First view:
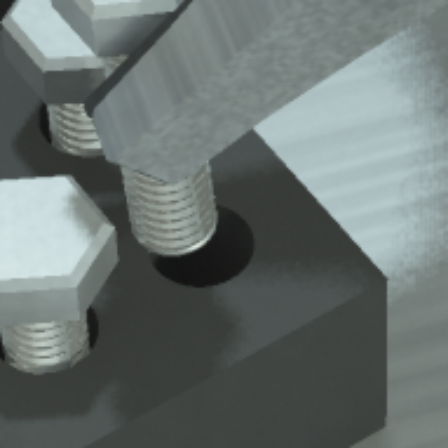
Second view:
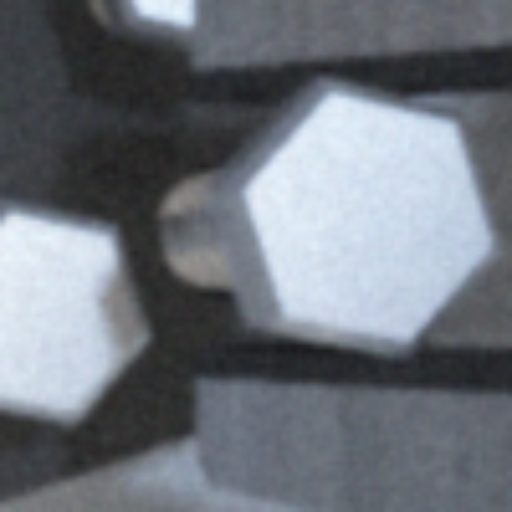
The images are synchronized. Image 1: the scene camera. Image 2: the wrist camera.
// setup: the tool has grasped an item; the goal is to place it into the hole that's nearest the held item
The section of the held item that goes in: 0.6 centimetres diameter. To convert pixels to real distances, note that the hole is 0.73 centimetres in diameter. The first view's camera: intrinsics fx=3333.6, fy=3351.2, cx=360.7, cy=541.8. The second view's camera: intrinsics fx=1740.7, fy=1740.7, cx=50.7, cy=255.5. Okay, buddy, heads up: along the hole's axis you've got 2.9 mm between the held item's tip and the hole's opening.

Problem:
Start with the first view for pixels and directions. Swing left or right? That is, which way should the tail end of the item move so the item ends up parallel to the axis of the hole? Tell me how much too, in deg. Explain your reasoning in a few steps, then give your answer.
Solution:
Tip at (174, 223)
20 mm back along its center line: (142, 21)
If it were straight, that would be at (159, 19)
The difference has a component of 17.5 px left
At about 15.98 px/mm, that's 17.5 / 15.98 = 1.1 mm
Its tail end leans asin(1.1 / 20) = 3° that way, so its tip points right
Answer: 3 deg right
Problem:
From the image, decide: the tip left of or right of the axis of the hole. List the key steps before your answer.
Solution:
Tip at (174, 223), hole at (201, 244)
Gap along the axis ≈ 2.9 mm
Pushed straight in, it lands at (176, 250)
Its miss has a component of 24.8 px left
Scale that way ≈ 14.63 px/mm
Offset = 24.8 / 14.63 = 1.7 mm
Answer: left
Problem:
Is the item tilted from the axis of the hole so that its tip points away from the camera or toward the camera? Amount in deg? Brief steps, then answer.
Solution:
Tip at (174, 223)
20 mm back along its center line: (142, 21)
If it were straight, that would be at (159, 19)
The difference has a component of 0.8 px toward the camera
At about 11.89 px/mm, that's 0.8 / 11.89 = 0.1 mm
Its tail end leans asin(0.1 / 20) = 0° that way
Answer: 0 deg
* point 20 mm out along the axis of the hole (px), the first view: (188, 44)
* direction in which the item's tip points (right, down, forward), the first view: [0.06, 0.55, 0.83]
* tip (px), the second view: (214, 230)
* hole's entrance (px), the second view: (231, 230)
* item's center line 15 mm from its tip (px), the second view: (289, 224)
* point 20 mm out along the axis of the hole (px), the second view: (364, 227)
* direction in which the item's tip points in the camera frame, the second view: [-0.12, 0.00, 0.99]
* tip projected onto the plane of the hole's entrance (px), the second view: (199, 230)
